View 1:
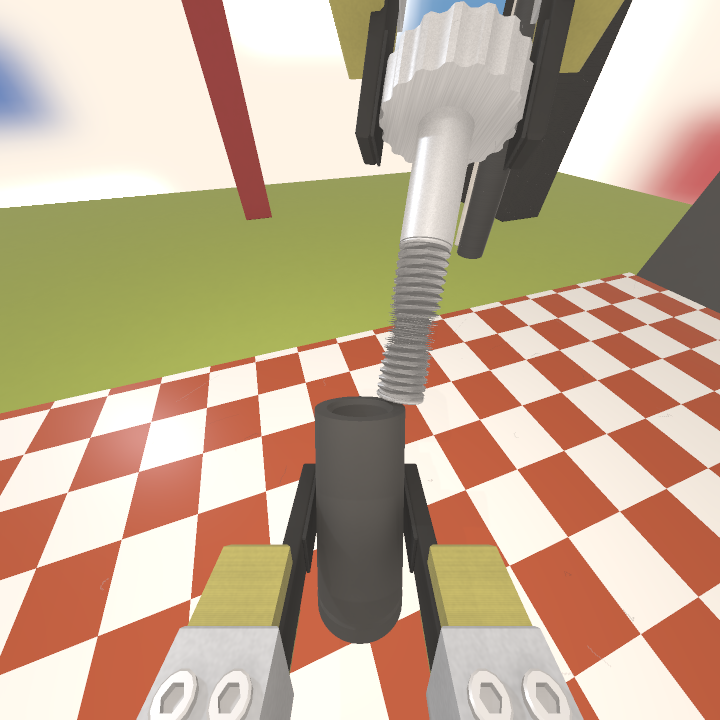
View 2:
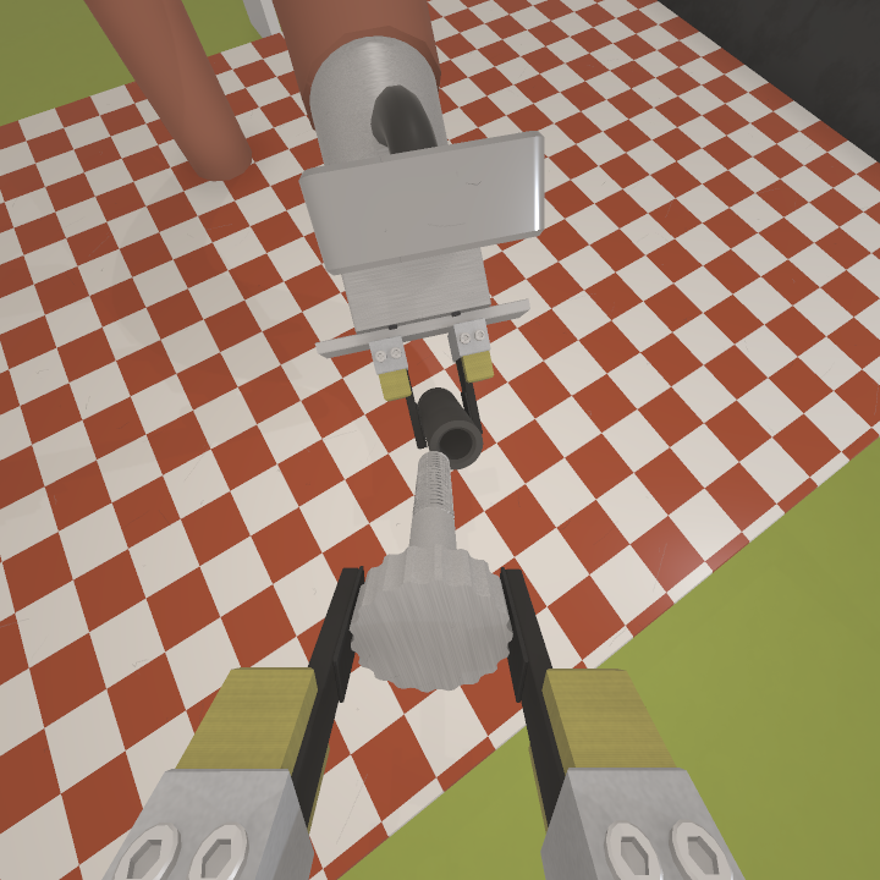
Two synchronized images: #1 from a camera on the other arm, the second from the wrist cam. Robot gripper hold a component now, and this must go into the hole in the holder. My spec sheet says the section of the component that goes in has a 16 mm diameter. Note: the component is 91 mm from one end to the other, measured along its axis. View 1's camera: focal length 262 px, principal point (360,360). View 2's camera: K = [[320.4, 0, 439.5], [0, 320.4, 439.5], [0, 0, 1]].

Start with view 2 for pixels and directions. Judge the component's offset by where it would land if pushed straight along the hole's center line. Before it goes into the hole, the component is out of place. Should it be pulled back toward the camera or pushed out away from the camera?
Pulled back

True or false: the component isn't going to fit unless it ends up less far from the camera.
True

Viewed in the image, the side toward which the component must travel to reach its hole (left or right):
Right

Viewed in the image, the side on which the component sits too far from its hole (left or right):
Left

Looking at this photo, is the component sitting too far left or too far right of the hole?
It's sitting too far left.

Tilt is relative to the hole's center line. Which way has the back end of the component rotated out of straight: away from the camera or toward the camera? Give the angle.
Toward the camera, 4°

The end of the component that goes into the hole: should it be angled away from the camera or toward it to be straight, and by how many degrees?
Toward the camera, 4°

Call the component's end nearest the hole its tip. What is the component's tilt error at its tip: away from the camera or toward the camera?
The tip is off by 4° away from the camera.

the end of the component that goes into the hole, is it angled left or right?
right

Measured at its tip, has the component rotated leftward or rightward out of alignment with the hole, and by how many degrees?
Rightward, 8°

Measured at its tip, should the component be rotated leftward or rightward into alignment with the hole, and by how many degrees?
Leftward, 8°
